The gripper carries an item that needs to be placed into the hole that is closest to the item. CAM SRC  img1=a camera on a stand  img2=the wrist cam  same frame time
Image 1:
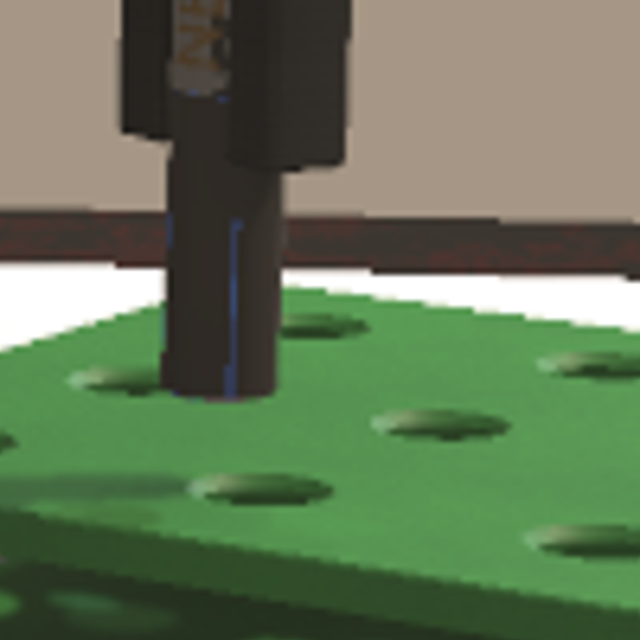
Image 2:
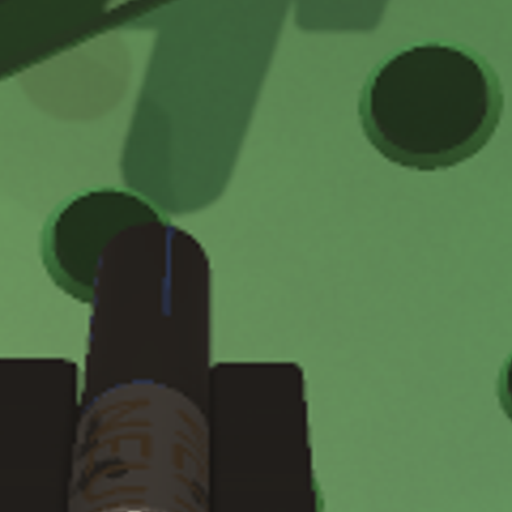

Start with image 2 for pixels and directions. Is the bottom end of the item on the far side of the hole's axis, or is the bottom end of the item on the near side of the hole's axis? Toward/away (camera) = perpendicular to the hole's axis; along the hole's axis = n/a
near side
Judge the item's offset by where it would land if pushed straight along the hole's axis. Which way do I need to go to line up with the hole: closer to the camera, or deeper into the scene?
Deeper into the scene.
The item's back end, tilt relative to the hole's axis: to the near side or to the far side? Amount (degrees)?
0°
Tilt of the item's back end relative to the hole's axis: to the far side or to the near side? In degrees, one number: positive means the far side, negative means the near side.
0
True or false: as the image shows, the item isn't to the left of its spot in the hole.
True
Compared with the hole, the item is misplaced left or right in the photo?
Right
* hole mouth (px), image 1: [261, 489]
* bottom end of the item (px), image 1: [218, 391]
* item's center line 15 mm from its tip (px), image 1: [224, 226]
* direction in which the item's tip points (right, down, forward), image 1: [0.00, 0.96, 0.29]
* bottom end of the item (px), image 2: [153, 271]
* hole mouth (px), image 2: [108, 247]
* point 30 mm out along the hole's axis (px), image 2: [93, 418]
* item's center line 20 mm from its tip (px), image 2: [146, 388]
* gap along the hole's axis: 8.4 mm
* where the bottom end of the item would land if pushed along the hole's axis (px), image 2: [155, 229]
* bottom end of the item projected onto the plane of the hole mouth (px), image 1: [215, 481]
